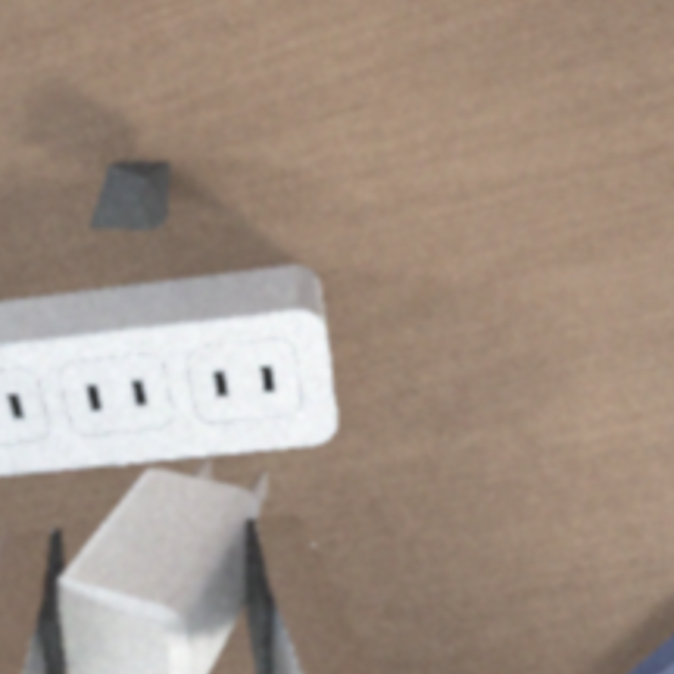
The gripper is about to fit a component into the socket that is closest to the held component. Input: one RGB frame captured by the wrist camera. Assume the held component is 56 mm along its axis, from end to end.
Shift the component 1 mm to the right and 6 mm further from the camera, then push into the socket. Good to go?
No. Tilt the component's tail end 19° to the right and 4° nearer to the camera, pivoting on its tip. Roll it 8° anticlockwise, as seen from its tail end. Then make that move, and slide it straight in.
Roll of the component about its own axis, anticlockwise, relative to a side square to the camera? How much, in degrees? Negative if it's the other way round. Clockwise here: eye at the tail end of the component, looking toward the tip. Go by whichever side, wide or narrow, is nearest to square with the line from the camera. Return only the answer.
28
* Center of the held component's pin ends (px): [236, 474]
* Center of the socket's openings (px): [244, 381]
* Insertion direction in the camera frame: [0.09, -0.40, 0.91]
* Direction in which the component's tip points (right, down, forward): [0.41, -0.42, 0.81]
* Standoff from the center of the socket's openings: 55 mm
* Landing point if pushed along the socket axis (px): [243, 362]
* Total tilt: 19°
